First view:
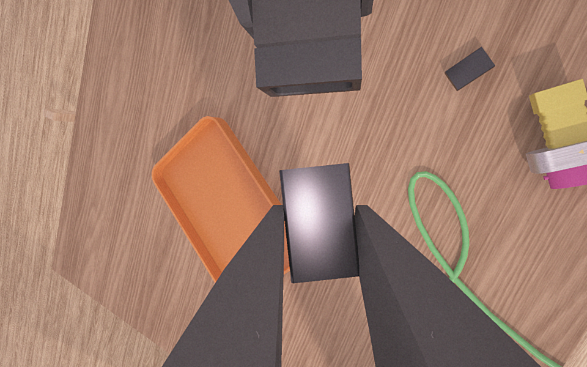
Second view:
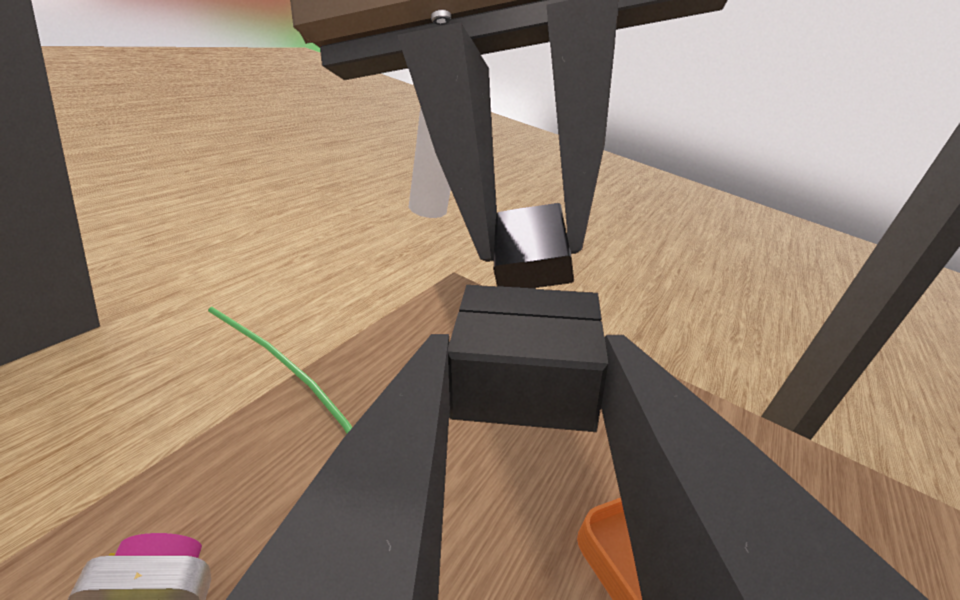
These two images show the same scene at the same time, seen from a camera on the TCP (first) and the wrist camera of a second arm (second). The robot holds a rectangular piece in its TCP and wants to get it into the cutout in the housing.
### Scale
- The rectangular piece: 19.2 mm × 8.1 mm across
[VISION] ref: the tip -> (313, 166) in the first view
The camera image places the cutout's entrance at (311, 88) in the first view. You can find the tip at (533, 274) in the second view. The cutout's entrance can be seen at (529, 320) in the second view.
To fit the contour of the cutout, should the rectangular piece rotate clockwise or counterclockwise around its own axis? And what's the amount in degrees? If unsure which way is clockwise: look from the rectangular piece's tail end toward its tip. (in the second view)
Counterclockwise, 11°
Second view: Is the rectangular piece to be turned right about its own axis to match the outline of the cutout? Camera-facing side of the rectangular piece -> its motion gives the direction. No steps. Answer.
Yes
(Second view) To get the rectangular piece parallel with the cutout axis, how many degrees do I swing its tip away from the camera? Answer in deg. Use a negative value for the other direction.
-3
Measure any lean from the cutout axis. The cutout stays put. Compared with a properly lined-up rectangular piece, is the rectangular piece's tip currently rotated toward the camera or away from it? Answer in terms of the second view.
The tip is rotated 3° away from the camera.
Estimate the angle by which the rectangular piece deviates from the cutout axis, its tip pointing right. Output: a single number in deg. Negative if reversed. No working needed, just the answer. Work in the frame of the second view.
+4
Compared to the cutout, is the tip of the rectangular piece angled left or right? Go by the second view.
Right.
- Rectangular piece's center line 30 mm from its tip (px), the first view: (324, 271)
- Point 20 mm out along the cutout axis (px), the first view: (313, 162)
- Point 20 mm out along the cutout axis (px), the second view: (532, 275)
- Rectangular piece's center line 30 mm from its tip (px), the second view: (529, 221)
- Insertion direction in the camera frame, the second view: [-0.12, 0.51, -0.85]
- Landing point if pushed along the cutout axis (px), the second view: (530, 322)
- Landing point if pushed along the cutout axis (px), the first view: (310, 89)
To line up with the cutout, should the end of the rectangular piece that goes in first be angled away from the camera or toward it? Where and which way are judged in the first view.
toward
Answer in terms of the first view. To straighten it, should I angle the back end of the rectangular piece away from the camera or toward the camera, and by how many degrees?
Away from the camera, 3 degrees
